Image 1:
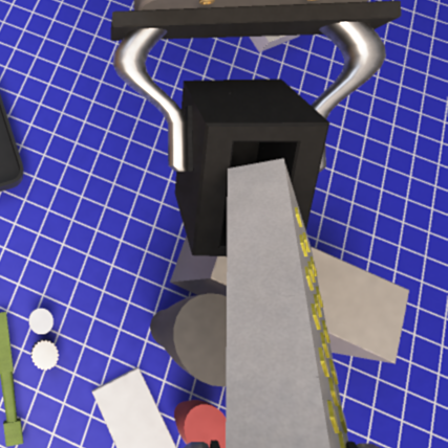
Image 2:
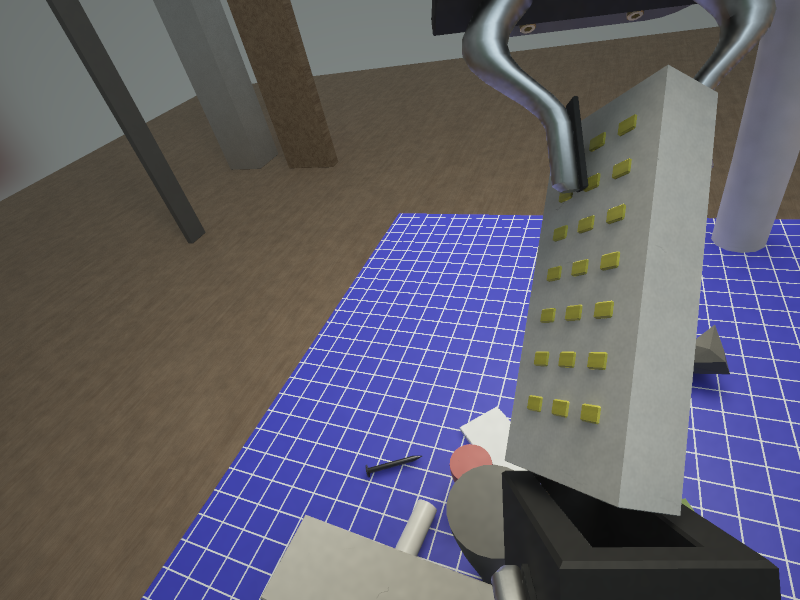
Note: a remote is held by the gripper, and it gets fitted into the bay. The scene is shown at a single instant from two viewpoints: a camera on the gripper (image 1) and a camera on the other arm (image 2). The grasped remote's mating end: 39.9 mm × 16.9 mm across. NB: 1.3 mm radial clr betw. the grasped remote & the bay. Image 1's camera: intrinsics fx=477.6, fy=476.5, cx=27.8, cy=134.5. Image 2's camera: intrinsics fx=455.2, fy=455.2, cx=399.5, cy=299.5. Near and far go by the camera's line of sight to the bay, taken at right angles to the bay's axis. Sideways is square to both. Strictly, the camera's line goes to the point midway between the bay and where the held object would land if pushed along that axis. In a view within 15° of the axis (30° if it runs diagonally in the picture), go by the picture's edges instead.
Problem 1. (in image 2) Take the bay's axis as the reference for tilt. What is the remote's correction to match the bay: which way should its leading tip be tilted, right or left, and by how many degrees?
Right, 9.5 degrees
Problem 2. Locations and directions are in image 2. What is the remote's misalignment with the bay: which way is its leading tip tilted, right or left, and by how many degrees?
Left, 9.5 degrees
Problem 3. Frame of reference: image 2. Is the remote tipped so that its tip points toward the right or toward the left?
Its tip points toward the left.
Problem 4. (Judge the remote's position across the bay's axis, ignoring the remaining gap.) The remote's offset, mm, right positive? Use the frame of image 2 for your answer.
-4.5 mm
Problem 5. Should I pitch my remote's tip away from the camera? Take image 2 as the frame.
Yes.
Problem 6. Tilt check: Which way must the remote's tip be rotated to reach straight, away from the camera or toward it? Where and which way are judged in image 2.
The tip must be rotated 10.9° away from the camera.
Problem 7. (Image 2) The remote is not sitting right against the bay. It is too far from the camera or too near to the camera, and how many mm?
Too far from the camera, by 1.4 mm.
